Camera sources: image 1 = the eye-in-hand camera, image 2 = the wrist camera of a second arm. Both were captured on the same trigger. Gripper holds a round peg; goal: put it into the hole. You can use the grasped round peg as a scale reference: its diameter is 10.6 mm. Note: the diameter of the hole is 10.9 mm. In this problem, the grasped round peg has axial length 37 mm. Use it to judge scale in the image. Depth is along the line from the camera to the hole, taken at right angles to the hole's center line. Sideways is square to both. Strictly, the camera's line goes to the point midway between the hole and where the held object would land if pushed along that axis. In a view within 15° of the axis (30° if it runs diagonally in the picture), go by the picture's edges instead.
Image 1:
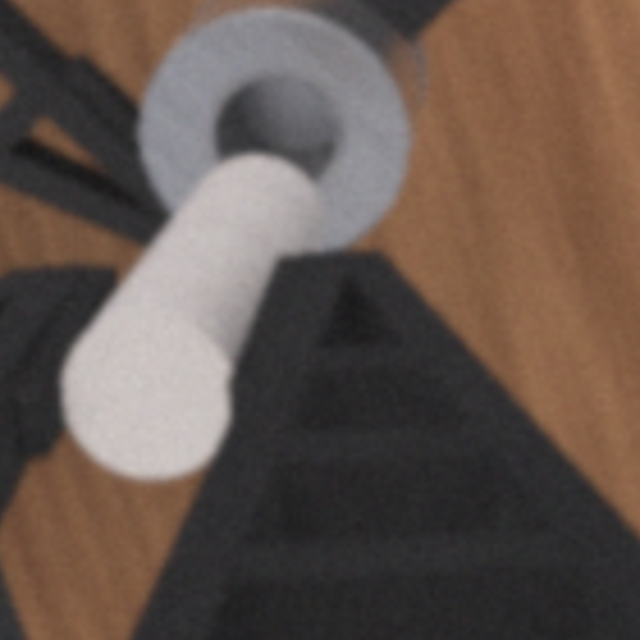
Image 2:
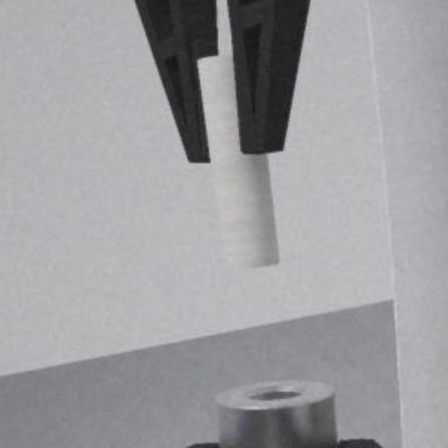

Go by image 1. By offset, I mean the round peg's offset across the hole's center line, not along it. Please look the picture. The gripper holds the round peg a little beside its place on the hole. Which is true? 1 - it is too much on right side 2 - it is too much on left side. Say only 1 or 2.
1

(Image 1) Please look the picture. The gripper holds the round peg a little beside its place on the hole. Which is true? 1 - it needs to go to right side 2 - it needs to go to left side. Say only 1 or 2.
2

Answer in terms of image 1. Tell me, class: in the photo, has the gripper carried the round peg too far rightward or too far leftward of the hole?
It has carried it too far rightward.

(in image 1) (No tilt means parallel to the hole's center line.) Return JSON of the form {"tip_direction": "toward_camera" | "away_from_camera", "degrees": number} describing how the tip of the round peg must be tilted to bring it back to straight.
{"tip_direction": "toward_camera", "degrees": 3}

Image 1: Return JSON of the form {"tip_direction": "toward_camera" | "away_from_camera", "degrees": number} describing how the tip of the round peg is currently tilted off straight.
{"tip_direction": "away_from_camera", "degrees": 3}

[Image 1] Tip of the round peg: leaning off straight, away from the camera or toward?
Away

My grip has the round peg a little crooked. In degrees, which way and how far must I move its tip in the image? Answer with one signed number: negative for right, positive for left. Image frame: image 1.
3°

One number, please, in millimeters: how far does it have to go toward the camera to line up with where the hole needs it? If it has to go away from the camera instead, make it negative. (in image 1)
-2.4 mm

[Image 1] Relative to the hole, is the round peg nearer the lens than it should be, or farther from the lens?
Nearer
